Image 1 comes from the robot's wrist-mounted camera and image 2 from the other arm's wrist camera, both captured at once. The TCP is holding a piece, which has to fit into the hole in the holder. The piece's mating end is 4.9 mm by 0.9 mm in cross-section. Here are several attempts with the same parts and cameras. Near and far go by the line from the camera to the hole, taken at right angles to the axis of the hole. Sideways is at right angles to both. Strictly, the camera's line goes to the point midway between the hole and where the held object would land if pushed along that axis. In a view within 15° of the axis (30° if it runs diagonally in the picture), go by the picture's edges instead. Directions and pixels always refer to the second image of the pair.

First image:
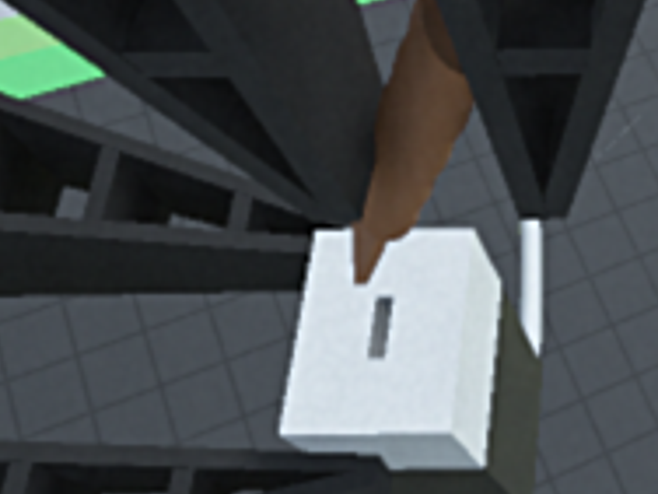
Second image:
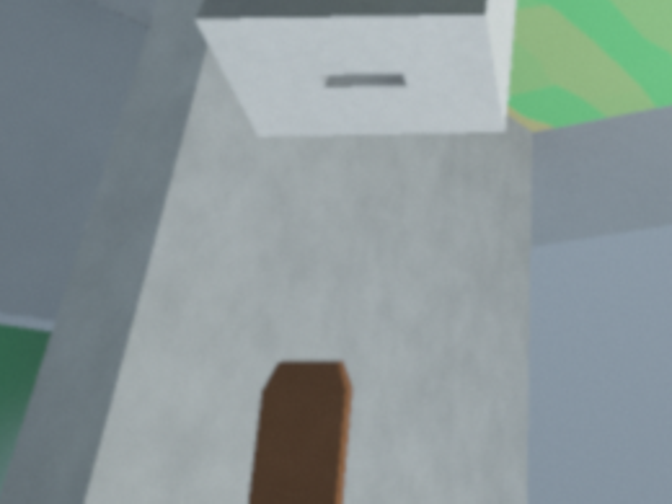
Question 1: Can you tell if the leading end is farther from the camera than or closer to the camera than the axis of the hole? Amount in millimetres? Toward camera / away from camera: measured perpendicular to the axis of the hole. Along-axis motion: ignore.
2.7 mm farther
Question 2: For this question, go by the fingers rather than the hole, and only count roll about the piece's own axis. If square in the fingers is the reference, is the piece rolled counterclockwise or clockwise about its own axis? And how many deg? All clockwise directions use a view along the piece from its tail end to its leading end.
10.5° counterclockwise
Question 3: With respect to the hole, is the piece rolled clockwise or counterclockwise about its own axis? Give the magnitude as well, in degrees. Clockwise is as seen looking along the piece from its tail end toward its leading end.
10.4° counterclockwise
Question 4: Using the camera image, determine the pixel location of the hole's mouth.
(363, 80)

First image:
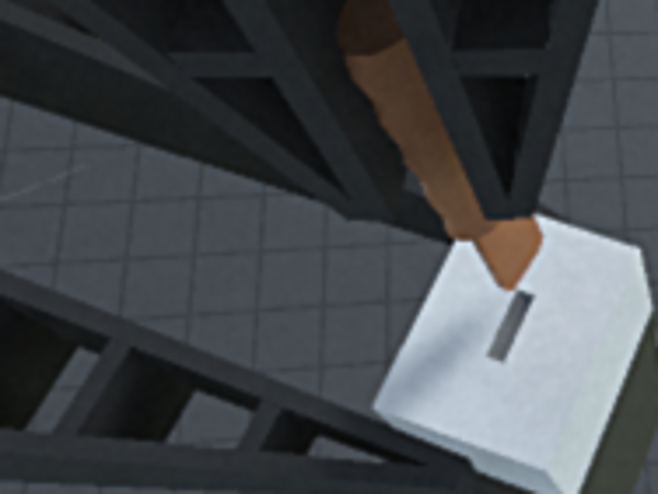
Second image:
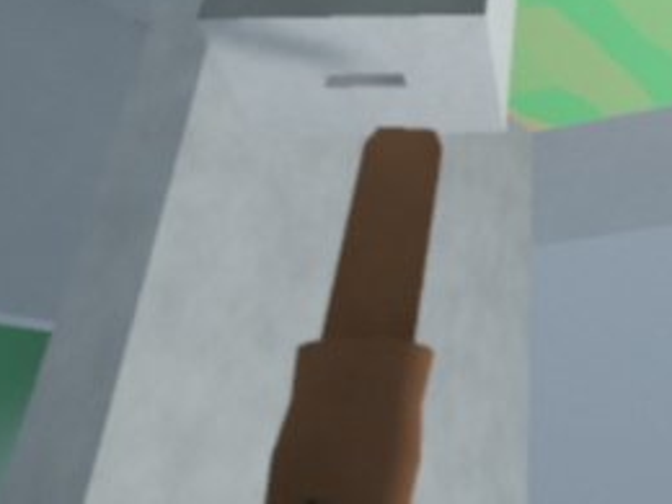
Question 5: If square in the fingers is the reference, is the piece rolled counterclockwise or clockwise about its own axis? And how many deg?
27.7° clockwise
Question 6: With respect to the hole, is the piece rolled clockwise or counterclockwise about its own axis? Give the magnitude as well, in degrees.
7.8° clockwise
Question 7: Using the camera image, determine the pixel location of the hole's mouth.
(363, 80)

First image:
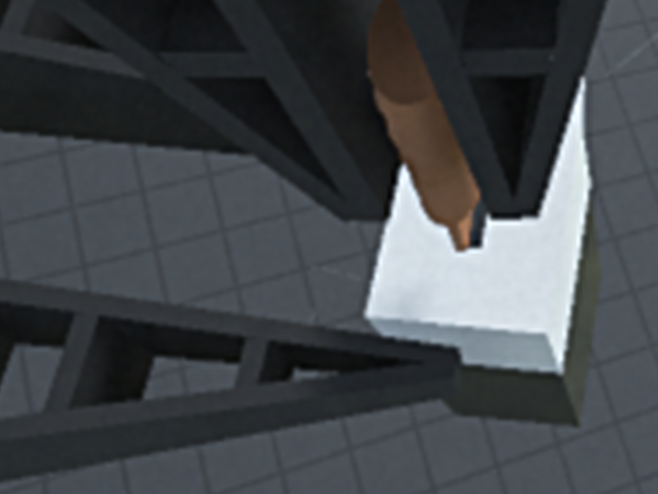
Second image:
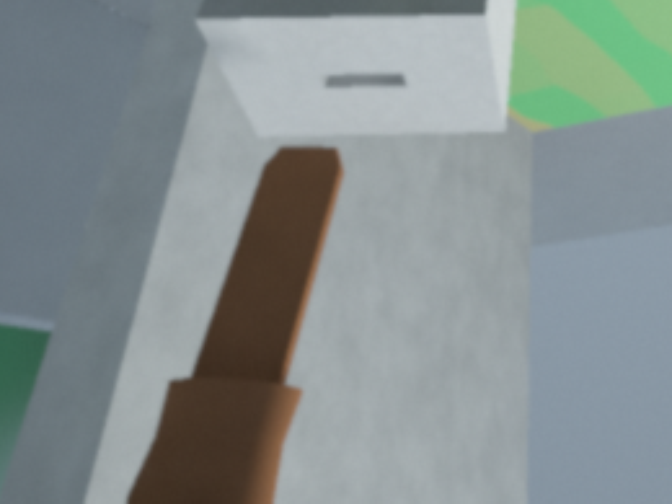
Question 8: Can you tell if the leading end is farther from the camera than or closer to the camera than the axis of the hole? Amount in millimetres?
1.0 mm farther
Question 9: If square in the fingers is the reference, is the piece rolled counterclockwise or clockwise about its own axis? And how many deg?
2.3° clockwise
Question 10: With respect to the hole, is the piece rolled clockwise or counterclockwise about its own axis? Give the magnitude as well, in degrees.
3.7° counterclockwise
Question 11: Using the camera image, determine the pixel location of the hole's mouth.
(363, 80)
